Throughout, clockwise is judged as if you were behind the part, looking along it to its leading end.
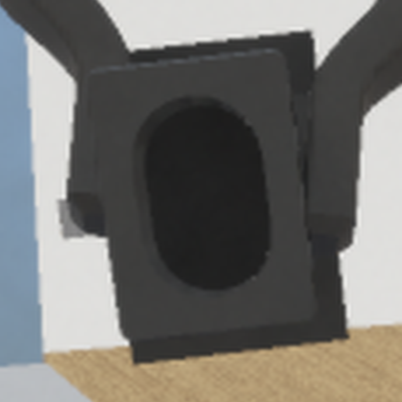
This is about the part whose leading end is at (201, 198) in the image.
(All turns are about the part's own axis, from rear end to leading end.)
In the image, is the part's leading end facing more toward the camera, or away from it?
Toward

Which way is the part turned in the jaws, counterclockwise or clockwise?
Clockwise

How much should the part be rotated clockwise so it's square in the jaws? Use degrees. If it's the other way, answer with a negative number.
-11
